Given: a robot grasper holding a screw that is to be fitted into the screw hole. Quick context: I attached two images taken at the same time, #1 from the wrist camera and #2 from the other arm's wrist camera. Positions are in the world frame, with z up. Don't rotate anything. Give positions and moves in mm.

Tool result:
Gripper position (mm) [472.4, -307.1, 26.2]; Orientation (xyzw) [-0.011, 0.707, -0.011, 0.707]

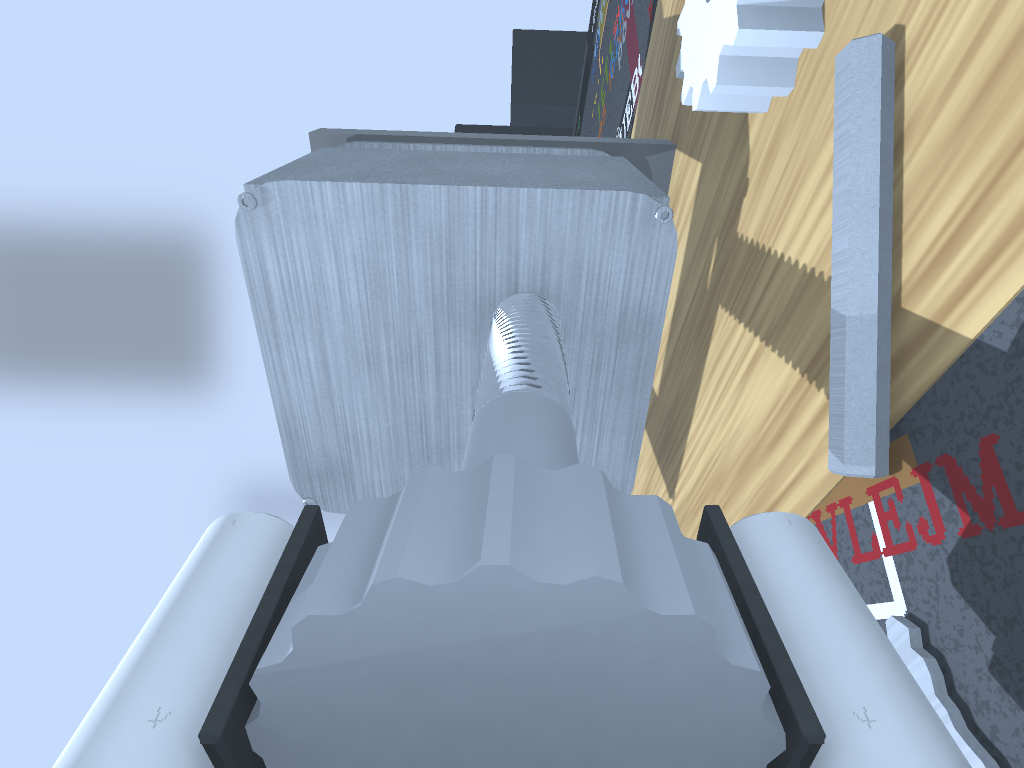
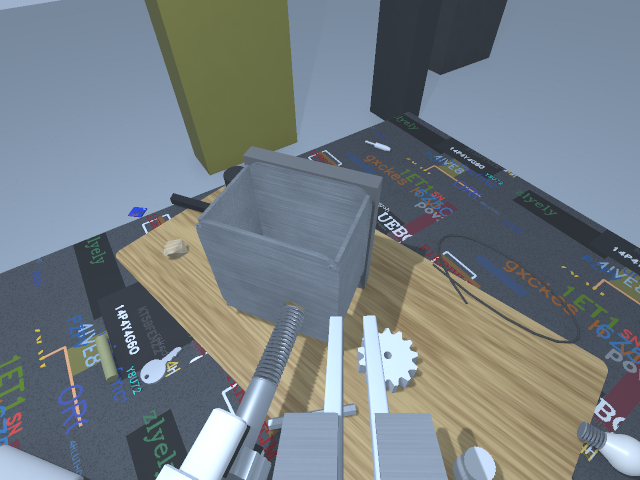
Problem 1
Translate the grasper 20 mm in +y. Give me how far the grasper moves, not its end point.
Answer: [0.0, 20.0, 0.0]
